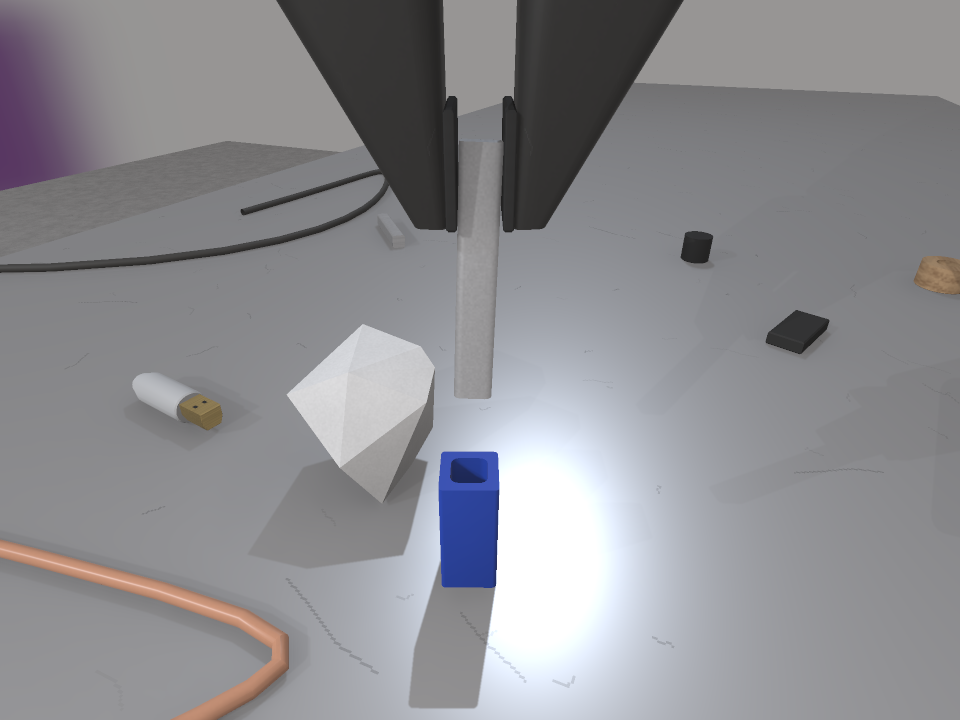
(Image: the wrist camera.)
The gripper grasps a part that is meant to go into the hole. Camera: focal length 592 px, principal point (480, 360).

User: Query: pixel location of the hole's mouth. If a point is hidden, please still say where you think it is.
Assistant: (469, 470)

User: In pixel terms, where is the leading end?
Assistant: (472, 390)

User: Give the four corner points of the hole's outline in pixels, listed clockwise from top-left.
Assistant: (451, 458), (487, 458), (488, 483), (449, 482)

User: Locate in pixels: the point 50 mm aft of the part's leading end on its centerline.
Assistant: (481, 144)

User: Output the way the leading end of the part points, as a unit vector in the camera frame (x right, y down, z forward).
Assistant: [-0.04, 0.92, 0.40]

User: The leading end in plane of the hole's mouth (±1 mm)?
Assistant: No

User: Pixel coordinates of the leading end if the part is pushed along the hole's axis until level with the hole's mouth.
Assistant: (472, 475)

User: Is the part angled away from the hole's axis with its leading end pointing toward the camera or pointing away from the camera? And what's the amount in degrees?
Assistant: Toward, 6°

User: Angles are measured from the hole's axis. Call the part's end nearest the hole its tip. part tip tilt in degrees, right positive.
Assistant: -2

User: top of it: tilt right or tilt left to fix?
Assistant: left

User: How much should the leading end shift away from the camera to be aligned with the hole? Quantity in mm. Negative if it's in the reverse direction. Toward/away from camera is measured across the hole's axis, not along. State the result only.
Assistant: 1.8

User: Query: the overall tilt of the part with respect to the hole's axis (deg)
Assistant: 6°
